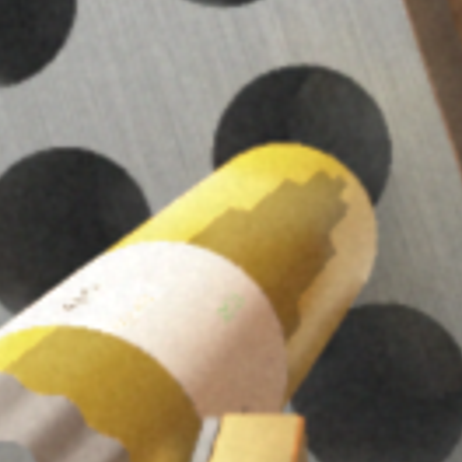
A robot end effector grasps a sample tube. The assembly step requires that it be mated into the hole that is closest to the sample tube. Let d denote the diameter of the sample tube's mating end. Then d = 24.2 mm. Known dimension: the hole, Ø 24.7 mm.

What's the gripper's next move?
Swing the sample tube's rear end 5° toward the top of the picture, pivoting on its tip. Move the sample tube 9.7 mm toward the top of the picture. Then slide it straight in.
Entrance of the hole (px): (302, 154)
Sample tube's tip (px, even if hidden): (286, 235)
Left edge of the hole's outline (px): (212, 154)
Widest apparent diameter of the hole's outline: 182 px
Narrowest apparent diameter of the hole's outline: 178 px
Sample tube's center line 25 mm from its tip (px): (241, 283)
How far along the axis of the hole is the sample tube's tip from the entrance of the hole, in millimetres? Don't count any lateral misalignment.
Can't tell exactly when looking along the axis: roughly 0 to 20 mm. A side view would help.
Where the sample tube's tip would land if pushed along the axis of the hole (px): (300, 225)
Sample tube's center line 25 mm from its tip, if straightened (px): (241, 265)
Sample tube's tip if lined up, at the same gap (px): (288, 160)
